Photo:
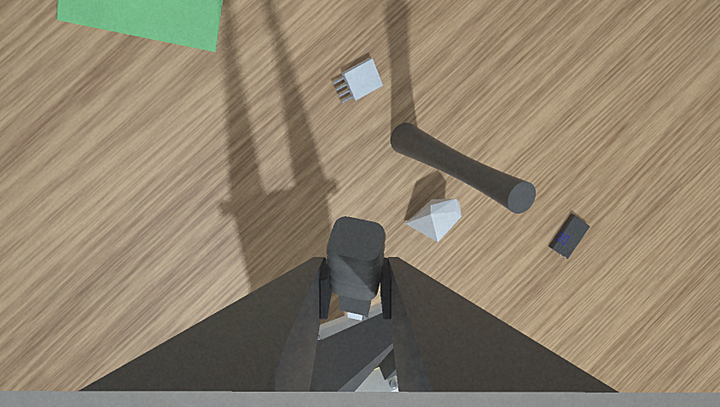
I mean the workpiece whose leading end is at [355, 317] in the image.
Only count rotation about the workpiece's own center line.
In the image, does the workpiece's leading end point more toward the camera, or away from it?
Away
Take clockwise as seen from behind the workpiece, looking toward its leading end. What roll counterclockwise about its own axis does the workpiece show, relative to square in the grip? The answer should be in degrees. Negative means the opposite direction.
-13
